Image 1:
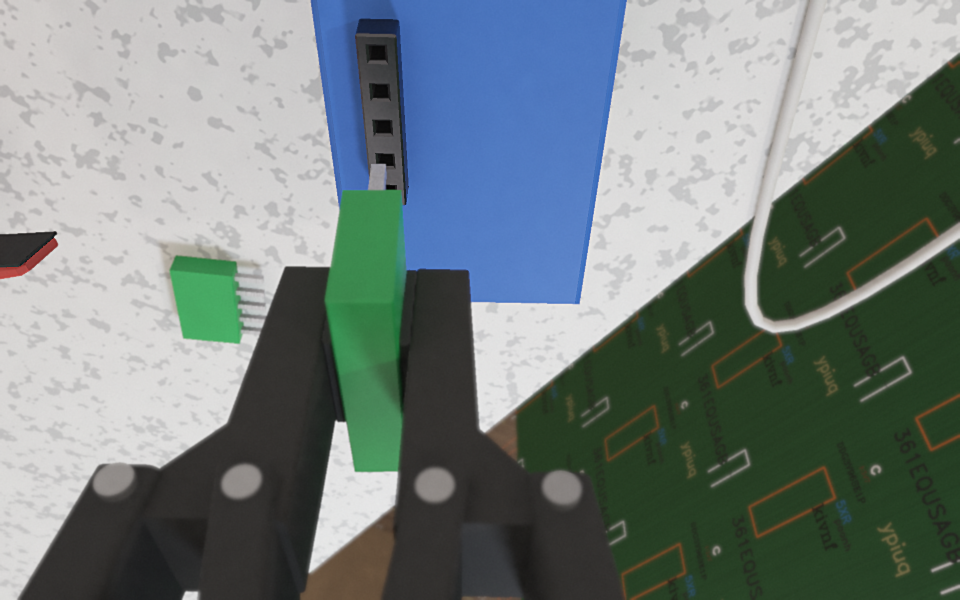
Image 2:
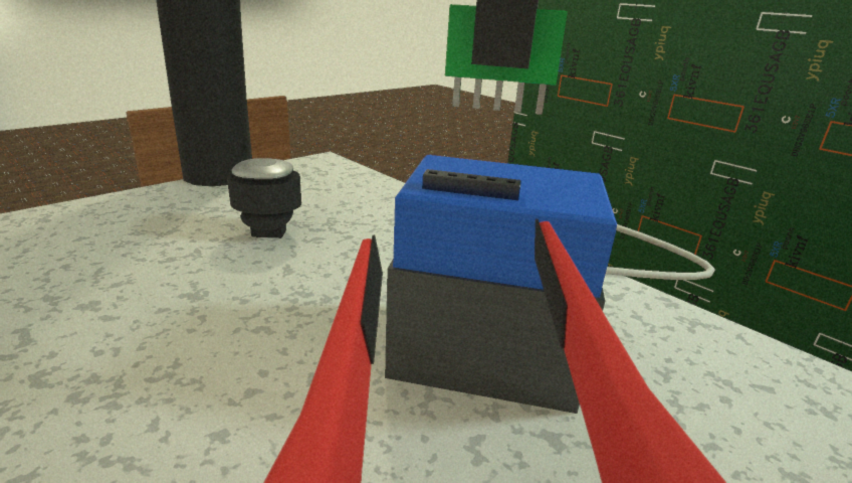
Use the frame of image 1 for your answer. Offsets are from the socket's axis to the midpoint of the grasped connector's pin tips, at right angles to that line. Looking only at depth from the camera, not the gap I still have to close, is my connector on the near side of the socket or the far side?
It's on the far side.
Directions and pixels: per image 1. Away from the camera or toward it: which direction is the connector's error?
Away from the camera.
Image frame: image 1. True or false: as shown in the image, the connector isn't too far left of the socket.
True
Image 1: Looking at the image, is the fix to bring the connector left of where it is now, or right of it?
The fix is to bring it left.
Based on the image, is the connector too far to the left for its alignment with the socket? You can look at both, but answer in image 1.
No
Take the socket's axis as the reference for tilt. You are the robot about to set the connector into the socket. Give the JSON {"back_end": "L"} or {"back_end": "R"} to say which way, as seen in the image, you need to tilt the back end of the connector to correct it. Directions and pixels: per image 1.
{"back_end": "L"}
